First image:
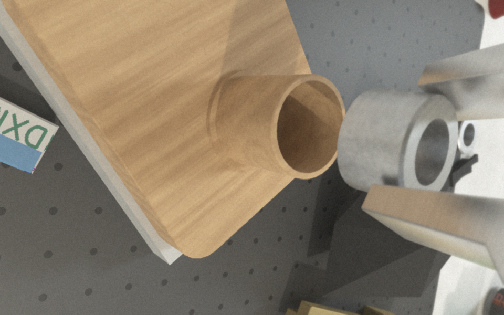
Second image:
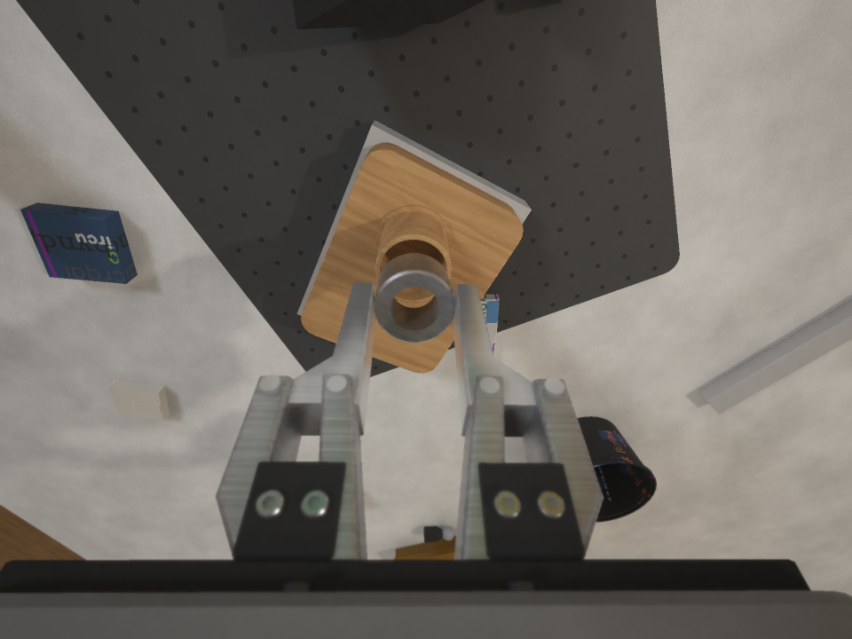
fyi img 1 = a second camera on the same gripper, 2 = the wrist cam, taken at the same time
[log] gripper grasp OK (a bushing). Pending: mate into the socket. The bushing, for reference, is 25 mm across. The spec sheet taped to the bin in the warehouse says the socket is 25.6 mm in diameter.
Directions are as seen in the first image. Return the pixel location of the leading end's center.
[369, 139]

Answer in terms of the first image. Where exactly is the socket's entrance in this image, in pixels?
[312, 127]

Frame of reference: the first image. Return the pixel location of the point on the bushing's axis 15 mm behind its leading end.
[427, 151]

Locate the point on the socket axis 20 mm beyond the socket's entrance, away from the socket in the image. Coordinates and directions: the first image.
[372, 134]

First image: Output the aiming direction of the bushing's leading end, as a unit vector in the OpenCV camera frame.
[-0.65, -0.20, 0.73]

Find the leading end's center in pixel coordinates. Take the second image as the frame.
[413, 288]

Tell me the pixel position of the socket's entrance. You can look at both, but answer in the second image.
[413, 271]

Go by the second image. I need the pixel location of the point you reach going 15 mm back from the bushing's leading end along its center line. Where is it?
[415, 307]

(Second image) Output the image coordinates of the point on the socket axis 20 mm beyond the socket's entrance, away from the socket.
[413, 297]

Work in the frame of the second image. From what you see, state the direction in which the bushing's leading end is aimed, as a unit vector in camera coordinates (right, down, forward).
[-0.05, -0.47, 0.88]

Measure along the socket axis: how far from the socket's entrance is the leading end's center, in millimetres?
17.7 mm

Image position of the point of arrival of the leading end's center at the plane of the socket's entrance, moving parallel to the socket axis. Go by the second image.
[414, 265]

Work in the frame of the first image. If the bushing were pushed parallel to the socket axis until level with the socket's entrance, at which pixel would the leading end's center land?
[316, 132]

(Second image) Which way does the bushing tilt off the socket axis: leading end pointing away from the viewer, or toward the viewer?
Away

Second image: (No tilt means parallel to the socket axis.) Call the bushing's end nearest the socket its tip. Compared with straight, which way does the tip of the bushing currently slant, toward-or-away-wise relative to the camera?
Away from the camera

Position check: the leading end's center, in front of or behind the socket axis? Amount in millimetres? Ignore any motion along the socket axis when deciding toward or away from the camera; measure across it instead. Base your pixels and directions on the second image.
In front, 2.5 mm

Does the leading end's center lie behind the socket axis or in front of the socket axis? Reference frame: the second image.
In front
